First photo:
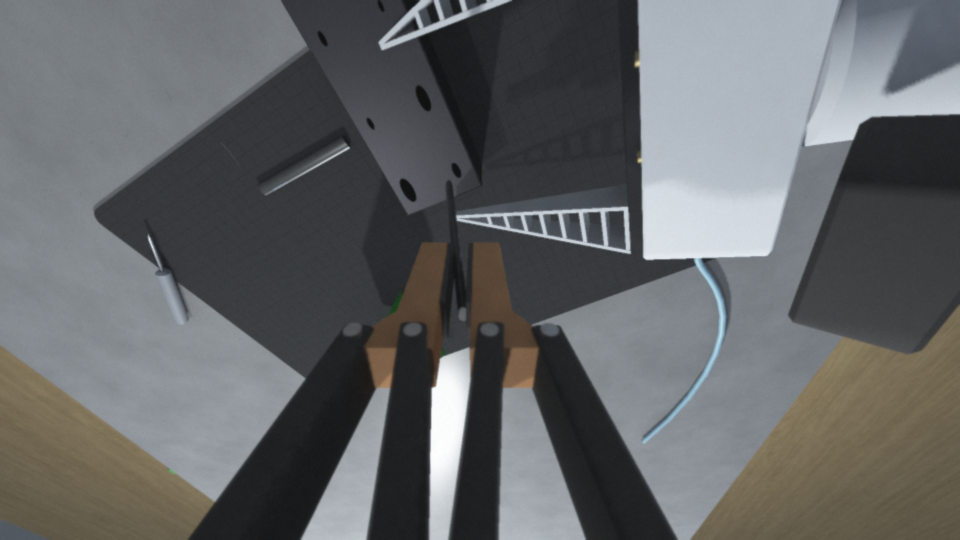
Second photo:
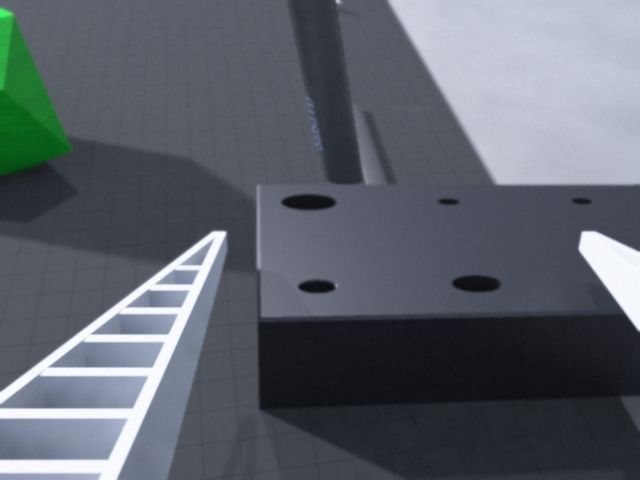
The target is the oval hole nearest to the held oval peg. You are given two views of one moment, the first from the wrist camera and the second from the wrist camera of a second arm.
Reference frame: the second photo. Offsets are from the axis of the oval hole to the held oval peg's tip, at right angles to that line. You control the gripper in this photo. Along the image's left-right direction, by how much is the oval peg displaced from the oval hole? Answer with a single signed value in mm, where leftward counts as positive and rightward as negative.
-3 mm

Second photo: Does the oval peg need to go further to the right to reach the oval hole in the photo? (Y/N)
N

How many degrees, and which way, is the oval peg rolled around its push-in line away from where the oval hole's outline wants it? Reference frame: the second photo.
22° clockwise.

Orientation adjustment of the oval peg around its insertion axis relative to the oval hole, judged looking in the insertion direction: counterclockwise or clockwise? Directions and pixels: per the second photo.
counterclockwise

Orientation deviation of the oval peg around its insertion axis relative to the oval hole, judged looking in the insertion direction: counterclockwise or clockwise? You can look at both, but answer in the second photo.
clockwise

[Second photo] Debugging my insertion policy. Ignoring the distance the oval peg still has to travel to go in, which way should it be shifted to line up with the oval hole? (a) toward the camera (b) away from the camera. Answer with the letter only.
a

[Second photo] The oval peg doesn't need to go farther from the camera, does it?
No, it doesn't.

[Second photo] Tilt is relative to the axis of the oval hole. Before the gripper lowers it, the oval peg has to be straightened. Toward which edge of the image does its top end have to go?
Right

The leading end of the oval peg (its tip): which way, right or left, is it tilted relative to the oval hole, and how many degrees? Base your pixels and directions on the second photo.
Right, 13°

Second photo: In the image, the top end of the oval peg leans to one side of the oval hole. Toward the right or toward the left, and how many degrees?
Toward the left, 13°

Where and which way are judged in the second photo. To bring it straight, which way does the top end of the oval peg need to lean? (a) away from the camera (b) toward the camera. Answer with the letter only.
a

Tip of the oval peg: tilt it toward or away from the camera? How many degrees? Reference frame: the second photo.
Toward, 4°
